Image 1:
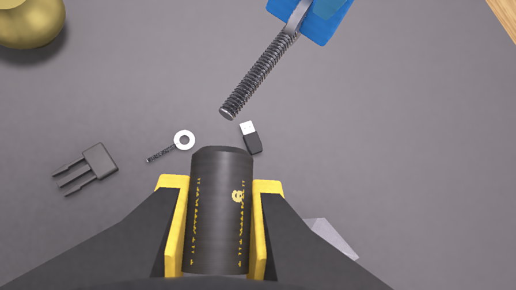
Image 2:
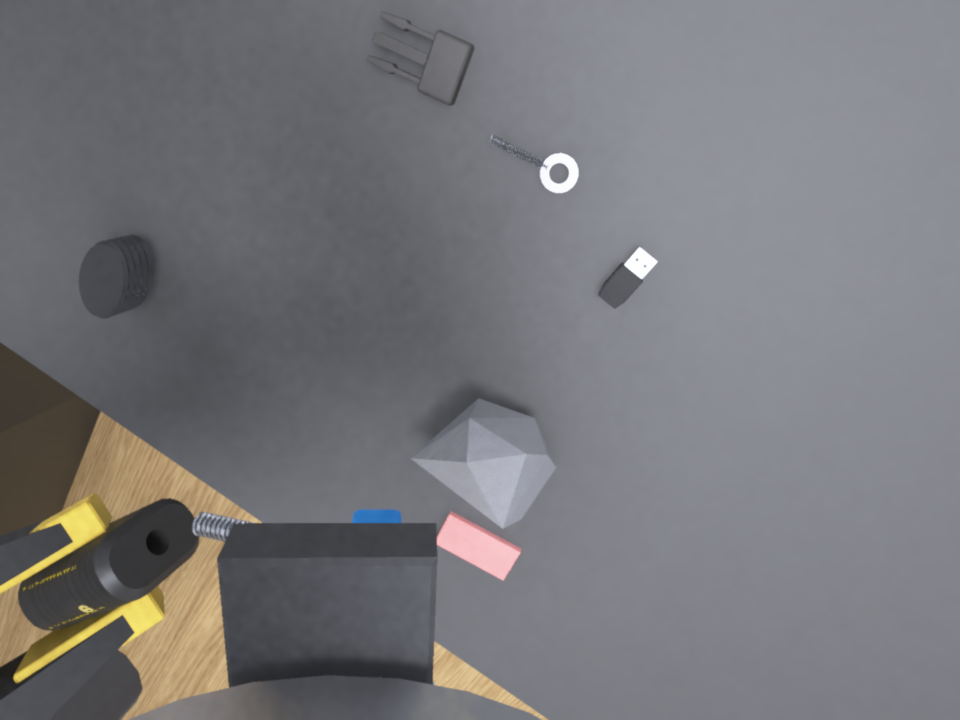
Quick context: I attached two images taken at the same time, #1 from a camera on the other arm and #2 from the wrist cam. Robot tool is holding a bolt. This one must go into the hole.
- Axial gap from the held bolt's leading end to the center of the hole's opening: 11.8 mm
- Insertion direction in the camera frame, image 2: [-0.84, 0.39, 0.37]
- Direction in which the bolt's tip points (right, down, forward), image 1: [-0.56, 0.78, -0.29]
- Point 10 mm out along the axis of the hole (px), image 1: (224, 120)

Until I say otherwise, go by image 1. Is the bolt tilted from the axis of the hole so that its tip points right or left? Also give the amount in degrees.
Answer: 32.1° left

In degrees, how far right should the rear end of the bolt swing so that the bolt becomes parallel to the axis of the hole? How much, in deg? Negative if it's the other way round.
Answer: -32.1
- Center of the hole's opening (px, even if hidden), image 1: (222, 157)
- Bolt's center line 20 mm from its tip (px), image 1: (266, 62)
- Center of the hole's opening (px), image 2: (157, 542)

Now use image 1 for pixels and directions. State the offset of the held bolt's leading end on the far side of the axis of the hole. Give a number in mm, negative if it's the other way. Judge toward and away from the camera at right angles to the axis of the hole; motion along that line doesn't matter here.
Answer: +1.1
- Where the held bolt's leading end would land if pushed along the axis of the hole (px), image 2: (161, 539)
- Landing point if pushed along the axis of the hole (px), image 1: (222, 158)
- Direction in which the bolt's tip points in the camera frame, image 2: [-0.97, -0.13, 0.23]
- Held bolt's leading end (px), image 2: (199, 523)

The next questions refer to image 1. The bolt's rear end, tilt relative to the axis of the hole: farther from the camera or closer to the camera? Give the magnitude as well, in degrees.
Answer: 0.8° farther
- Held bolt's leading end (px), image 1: (225, 115)
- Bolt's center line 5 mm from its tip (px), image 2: (221, 528)
